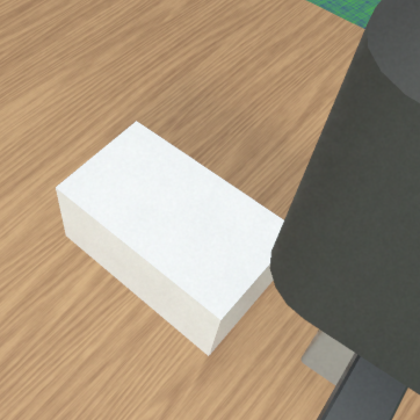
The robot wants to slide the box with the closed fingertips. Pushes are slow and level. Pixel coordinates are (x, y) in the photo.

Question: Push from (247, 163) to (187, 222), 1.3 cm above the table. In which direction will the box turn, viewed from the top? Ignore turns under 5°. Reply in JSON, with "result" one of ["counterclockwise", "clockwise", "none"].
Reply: {"result": "none"}
